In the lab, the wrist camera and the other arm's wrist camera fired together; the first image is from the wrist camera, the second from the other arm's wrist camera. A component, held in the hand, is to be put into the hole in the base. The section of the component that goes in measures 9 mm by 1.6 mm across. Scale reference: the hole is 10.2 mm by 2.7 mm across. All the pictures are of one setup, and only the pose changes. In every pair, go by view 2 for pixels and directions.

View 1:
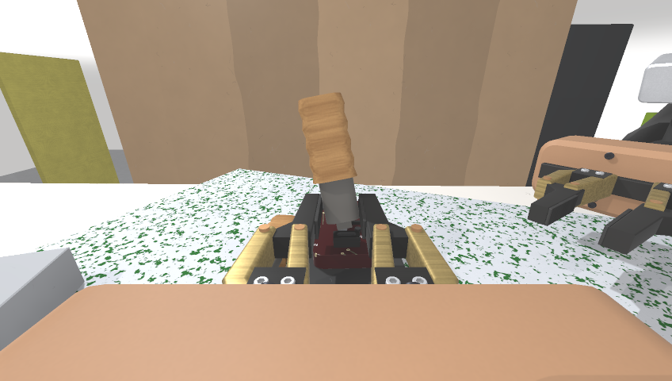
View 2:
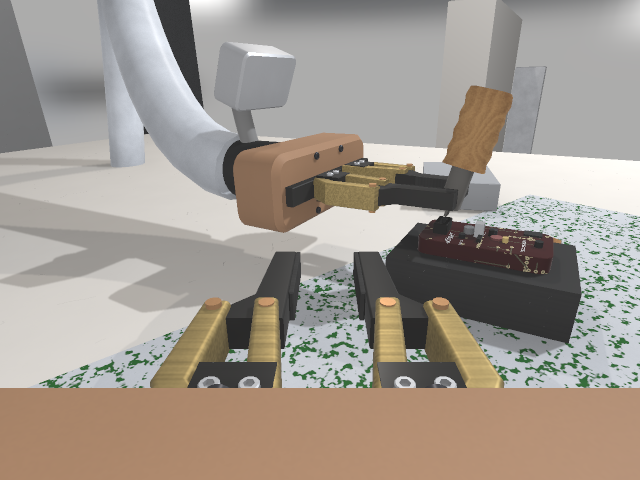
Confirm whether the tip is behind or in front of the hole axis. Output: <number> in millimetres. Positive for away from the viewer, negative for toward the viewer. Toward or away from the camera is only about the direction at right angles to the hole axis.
0.8
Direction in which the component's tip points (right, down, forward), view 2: [-0.25, 0.91, 0.32]

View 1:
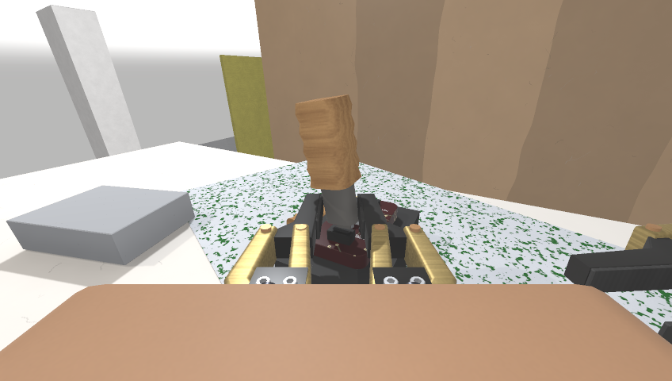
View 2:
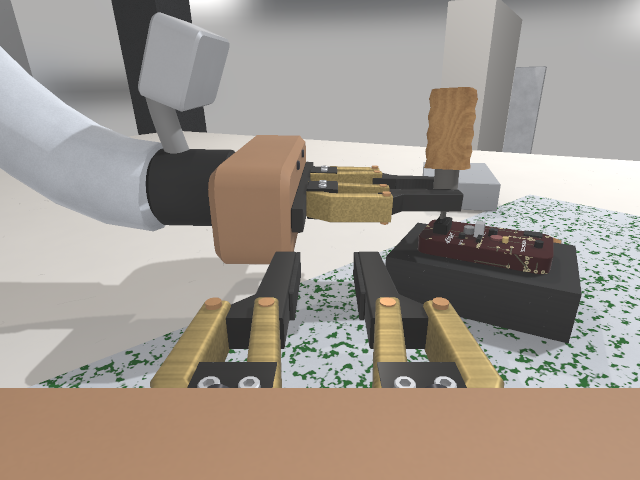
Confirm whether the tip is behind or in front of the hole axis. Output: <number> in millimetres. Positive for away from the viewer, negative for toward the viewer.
-2.2
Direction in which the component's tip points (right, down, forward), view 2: [-0.01, 0.97, 0.26]

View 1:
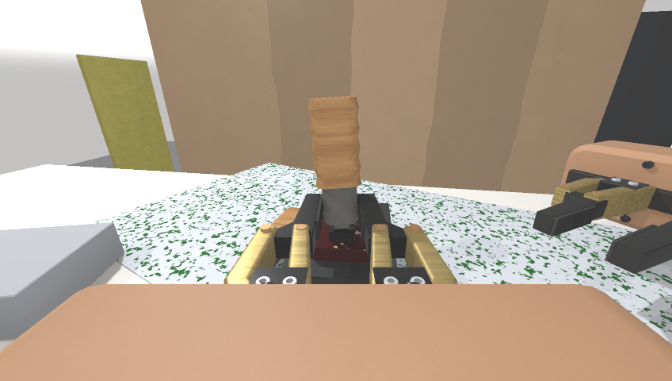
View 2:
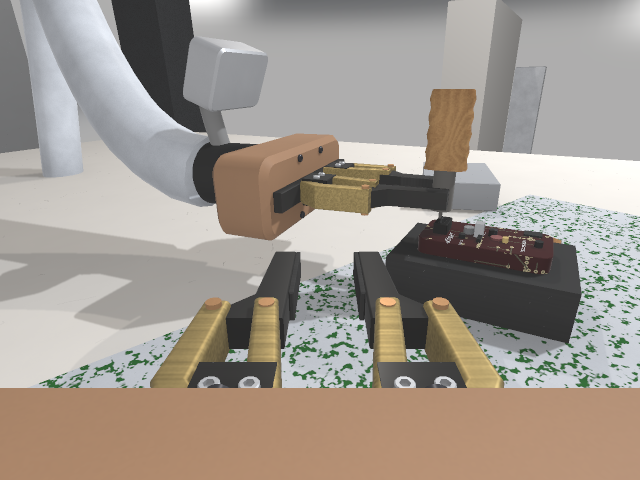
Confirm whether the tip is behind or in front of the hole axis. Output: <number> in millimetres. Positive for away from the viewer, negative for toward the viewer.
0.4
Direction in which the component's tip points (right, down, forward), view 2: [-0.01, 0.94, 0.33]

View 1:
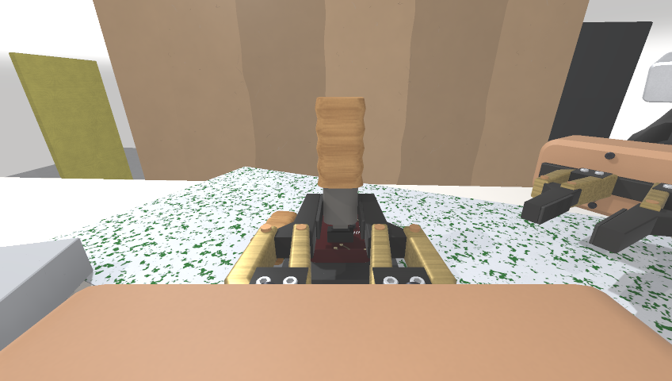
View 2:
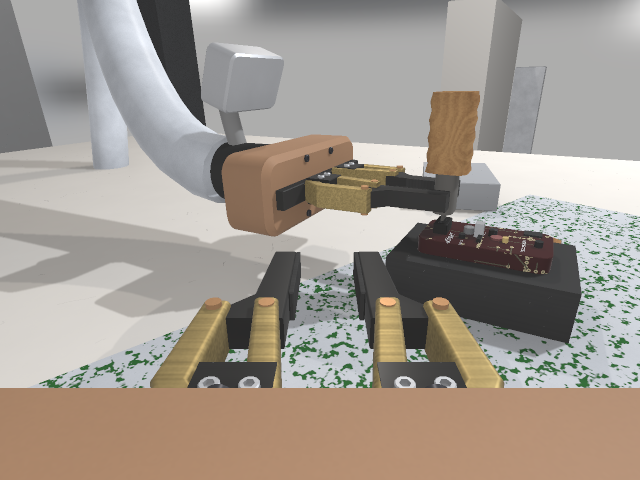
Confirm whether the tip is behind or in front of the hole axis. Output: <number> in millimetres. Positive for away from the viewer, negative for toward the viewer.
0.0
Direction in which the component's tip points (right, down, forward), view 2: [0.02, 0.92, 0.39]
